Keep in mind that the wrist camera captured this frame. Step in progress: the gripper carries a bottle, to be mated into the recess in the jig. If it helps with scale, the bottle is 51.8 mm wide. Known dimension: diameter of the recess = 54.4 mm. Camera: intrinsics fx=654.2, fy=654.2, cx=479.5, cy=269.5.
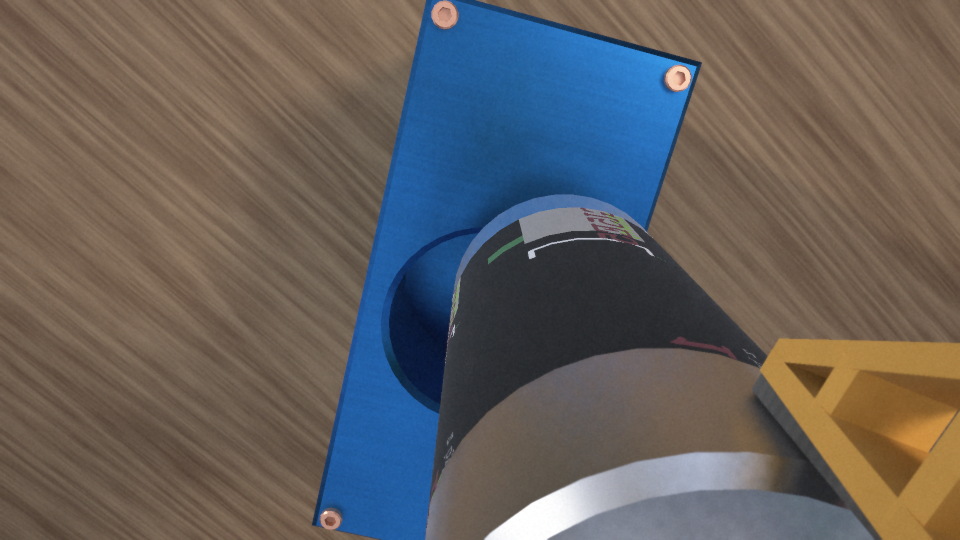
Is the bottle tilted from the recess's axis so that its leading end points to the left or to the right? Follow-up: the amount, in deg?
right, 1.1°
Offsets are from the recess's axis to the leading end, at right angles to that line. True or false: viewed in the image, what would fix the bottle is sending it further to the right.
False
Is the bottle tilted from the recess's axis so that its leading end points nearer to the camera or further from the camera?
nearer
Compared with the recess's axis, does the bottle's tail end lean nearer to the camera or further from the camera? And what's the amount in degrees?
further, 2.8°
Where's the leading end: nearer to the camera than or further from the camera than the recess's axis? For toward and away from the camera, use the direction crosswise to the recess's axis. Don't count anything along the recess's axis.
nearer
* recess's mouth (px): [485, 329]
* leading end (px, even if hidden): [559, 296]
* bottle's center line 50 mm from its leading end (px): [592, 396]
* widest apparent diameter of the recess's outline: 194 px
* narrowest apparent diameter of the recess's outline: 182 px
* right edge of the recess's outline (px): [580, 310]
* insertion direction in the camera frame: [-0.01, -0.26, 0.97]
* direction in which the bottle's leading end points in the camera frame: [0.00, -0.31, 0.95]
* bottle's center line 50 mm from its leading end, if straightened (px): [595, 383]
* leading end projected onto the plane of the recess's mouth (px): [550, 276]
